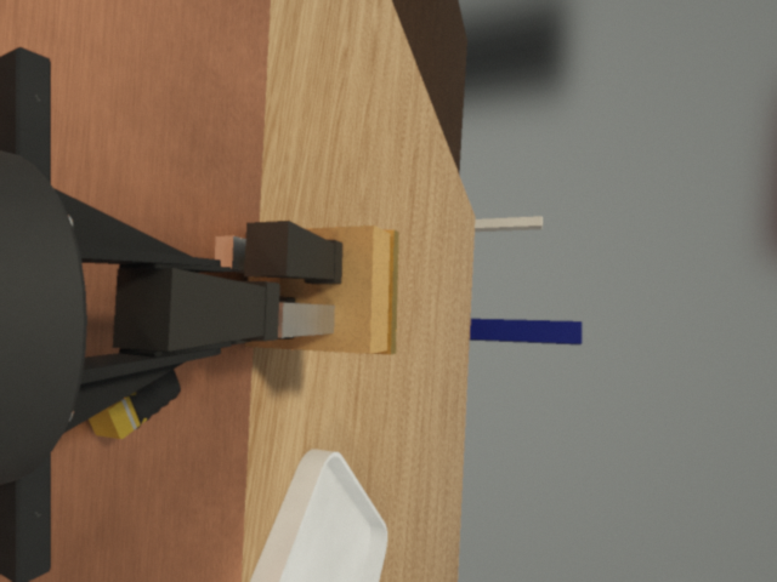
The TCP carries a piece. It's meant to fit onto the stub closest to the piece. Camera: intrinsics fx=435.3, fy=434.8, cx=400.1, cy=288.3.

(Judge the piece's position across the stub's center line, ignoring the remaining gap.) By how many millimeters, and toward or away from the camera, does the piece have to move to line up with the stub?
3 mm away from the camera.
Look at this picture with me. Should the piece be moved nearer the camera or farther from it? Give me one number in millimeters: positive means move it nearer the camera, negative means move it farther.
-3 mm
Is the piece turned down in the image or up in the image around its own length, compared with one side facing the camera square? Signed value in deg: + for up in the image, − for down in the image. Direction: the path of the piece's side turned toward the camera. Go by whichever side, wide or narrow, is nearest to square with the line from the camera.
0
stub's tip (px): [272, 319]
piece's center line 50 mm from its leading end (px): [143, 308]
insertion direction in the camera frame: [0.32, 0.06, 0.94]
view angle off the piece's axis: 37°
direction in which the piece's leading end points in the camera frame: [0.32, 0.06, 0.94]
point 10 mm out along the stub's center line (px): [257, 319]
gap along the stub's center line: 12 mm
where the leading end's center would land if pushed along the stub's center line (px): [278, 311]
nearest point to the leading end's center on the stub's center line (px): [254, 319]
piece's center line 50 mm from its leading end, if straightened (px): [142, 308]
